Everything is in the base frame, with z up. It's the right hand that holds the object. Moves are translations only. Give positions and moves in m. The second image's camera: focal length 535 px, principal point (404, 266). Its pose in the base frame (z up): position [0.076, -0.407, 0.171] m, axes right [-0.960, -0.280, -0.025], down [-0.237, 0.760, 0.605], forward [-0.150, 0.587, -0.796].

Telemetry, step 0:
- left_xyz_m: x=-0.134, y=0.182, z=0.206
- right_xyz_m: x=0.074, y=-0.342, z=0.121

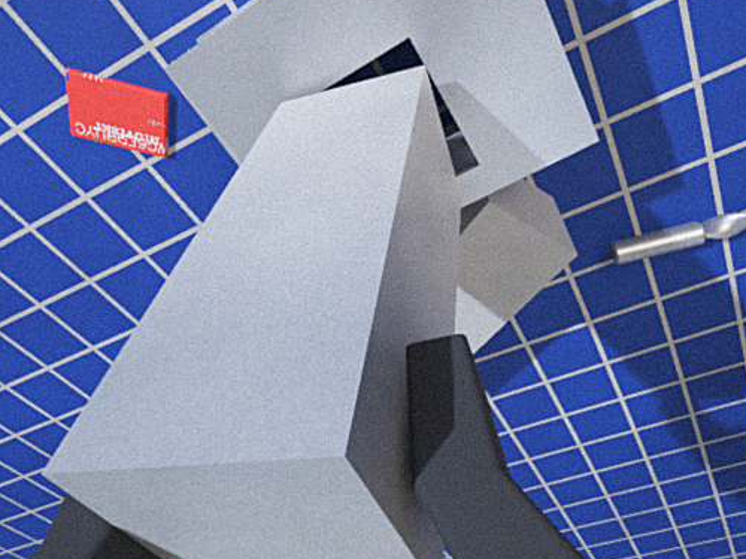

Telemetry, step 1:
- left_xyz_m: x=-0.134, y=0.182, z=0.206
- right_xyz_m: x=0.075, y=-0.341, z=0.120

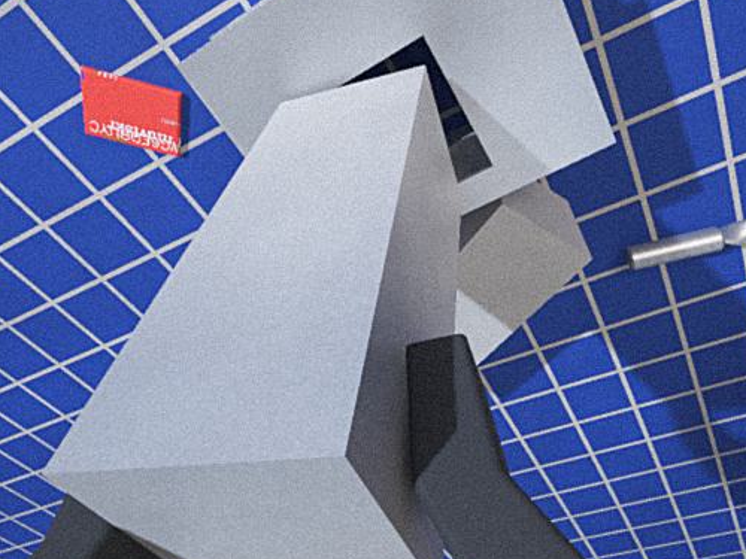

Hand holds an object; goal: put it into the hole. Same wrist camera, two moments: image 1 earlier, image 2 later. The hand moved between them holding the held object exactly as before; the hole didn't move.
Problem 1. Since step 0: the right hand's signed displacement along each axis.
x=0.001, y=0.001, z=-0.001

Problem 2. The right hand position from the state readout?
x=0.075, y=-0.341, z=0.120
